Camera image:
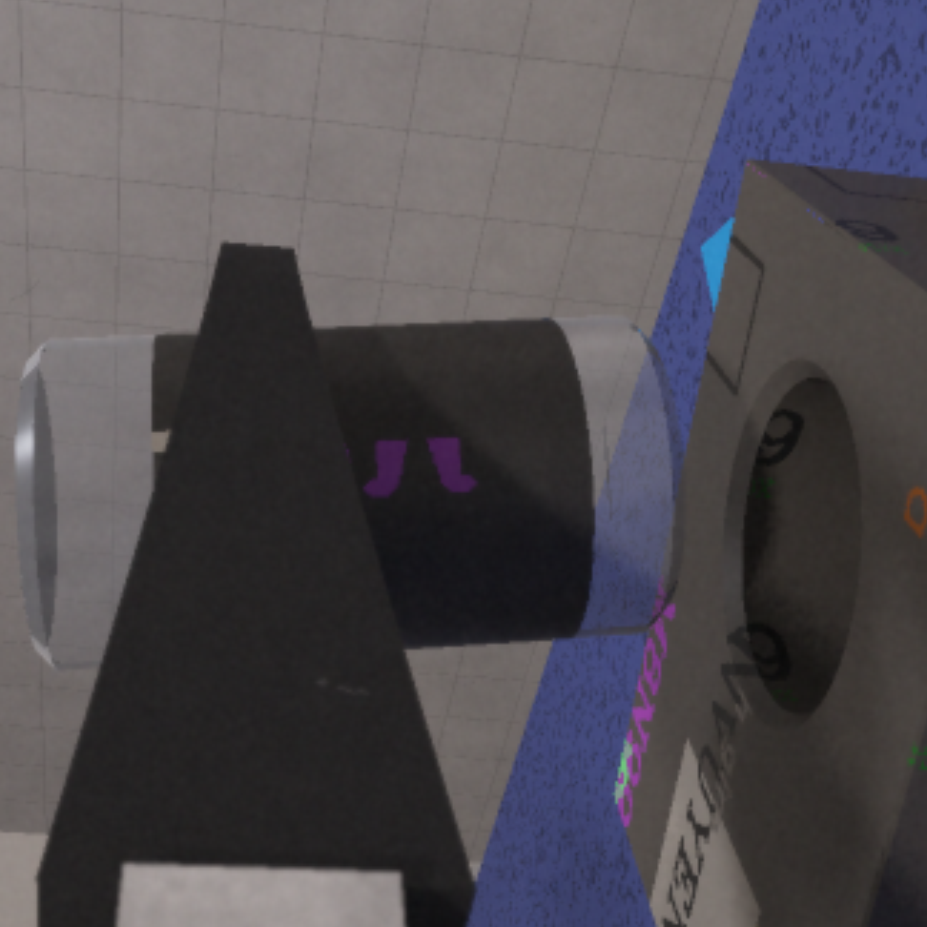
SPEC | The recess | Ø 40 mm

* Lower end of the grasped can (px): (641, 472)
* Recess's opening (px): (783, 541)
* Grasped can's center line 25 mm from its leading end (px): (431, 483)
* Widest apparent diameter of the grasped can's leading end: 282 px
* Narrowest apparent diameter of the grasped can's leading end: 78 px
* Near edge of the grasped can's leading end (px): (684, 473)
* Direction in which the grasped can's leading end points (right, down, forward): [0.99, -0.04, 0.10]
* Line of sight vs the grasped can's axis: 74°
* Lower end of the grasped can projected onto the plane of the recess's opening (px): (793, 486)
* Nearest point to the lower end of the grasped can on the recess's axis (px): (633, 528)
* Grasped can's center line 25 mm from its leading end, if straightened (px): (431, 453)

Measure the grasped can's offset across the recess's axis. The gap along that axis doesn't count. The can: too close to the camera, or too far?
Too close

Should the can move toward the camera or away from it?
away

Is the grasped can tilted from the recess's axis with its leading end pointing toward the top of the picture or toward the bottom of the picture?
Up

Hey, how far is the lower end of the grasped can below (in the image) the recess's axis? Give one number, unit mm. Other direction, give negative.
-6.7

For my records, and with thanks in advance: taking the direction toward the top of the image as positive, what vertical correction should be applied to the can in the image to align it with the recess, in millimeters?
-6.7 mm
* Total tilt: 8°
